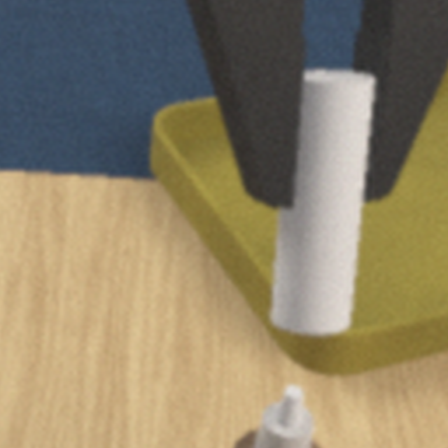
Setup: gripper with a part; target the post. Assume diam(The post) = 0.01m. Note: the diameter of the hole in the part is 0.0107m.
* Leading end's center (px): (310, 322)
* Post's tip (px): (294, 391)
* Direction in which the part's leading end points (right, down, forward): [-0.01, 0.91, 0.42]
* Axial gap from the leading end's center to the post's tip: 11.5 mm
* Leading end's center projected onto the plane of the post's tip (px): (299, 373)
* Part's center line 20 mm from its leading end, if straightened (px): (331, 223)
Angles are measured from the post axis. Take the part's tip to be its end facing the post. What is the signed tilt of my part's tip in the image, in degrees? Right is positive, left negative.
7°
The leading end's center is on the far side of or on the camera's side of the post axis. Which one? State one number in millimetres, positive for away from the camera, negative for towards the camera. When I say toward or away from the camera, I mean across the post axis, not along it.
+5.0
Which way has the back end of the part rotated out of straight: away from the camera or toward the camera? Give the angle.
Away from the camera, 20°
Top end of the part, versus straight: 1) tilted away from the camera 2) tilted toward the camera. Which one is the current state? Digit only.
1
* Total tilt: 21°
